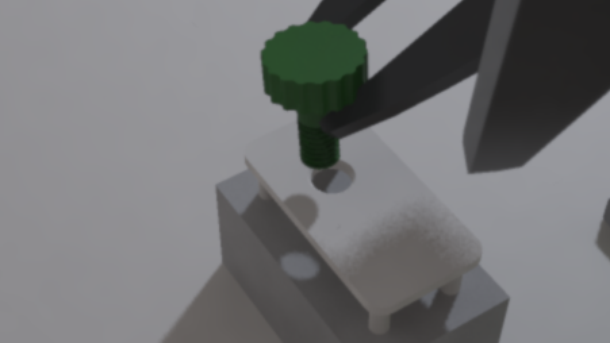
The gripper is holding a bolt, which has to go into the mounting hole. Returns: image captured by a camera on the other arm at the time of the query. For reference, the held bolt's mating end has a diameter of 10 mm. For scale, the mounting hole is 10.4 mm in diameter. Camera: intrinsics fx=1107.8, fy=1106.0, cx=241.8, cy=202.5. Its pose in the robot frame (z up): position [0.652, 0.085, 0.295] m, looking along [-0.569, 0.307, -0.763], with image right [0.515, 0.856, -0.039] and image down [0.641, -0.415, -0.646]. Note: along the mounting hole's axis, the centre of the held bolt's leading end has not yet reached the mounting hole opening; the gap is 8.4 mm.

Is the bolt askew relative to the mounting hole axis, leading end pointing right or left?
Right

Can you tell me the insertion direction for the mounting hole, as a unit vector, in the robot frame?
[0.00, 0.00, -1.00]

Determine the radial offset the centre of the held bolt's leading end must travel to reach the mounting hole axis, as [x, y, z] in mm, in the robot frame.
[0.5, 3.3, 0.0]

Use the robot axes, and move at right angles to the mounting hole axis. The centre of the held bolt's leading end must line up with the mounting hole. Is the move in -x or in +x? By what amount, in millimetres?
+x, 0.5 mm

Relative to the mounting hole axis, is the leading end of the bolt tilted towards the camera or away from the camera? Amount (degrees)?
Towards, 6°

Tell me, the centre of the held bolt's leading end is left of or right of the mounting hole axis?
Left

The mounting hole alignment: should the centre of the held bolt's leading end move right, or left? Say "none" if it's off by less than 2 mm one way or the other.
Right
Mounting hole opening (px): (331, 176)
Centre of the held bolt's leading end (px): (320, 157)
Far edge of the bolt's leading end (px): (320, 144)
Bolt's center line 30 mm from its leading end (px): (314, 55)
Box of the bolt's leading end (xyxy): [300, 144, 340, 170]
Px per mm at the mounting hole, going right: 4.1
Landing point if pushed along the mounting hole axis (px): (319, 180)
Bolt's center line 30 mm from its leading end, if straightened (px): (322, 65)
